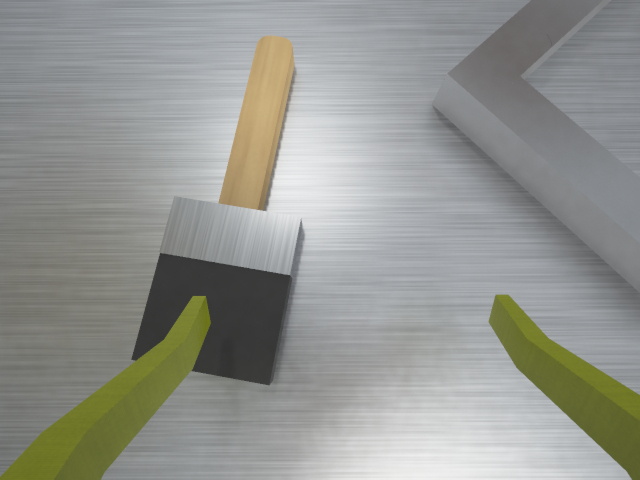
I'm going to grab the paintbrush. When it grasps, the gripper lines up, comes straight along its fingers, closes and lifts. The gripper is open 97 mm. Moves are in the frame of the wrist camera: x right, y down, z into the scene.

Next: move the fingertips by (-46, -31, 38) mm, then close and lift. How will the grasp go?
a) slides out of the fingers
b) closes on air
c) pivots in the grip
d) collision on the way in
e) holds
e
